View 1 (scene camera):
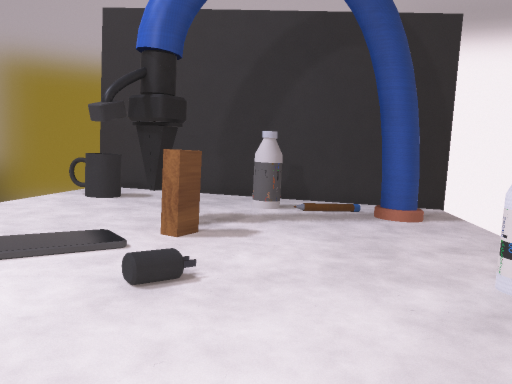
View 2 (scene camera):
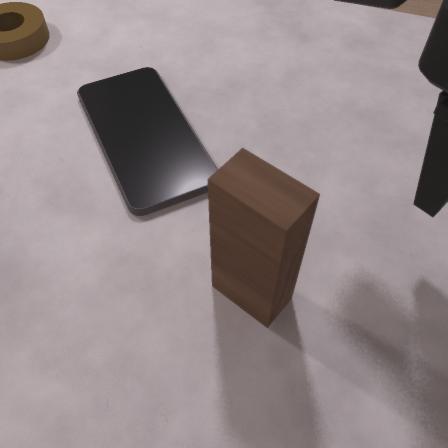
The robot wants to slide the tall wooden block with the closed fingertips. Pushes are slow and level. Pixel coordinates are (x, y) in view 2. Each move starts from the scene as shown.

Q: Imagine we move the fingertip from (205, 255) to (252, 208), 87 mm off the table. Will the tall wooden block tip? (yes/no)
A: yes

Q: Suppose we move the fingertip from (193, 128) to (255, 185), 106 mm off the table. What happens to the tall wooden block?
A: It starts to tip over.
